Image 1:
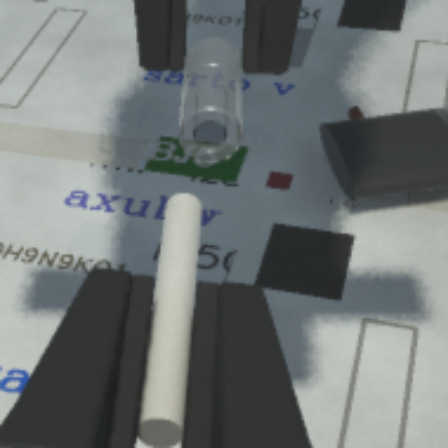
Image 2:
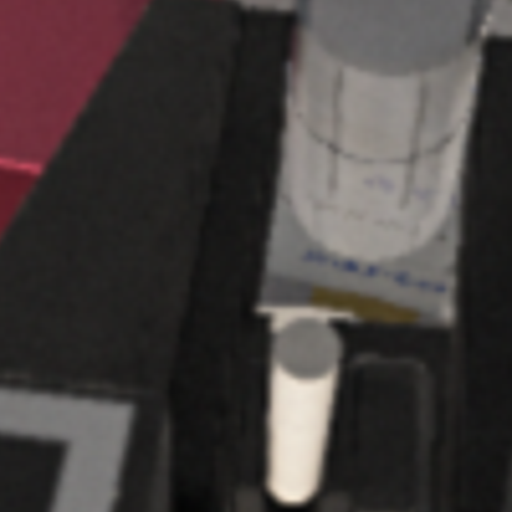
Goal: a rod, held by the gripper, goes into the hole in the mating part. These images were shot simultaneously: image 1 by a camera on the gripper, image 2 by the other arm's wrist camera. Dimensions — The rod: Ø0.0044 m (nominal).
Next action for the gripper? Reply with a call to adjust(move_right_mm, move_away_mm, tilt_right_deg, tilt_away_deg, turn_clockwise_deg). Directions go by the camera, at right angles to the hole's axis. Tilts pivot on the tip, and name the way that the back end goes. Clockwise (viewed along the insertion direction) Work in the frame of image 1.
adjust(2.9, 2.7, 1, -1, 0)
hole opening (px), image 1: (210,136)
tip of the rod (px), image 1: (184,207)
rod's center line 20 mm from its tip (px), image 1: (171,319)
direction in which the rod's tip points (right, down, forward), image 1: [0.10, -0.65, 0.76]
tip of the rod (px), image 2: (307,349)
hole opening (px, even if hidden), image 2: (370,186)
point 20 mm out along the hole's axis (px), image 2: (356,305)
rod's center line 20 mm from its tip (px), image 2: (298,426)
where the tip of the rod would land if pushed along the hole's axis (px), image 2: (313,225)
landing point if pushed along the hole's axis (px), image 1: (190,119)
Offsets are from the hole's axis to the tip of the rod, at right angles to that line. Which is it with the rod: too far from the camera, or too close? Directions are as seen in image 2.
Too close to the camera, 2.7 mm.
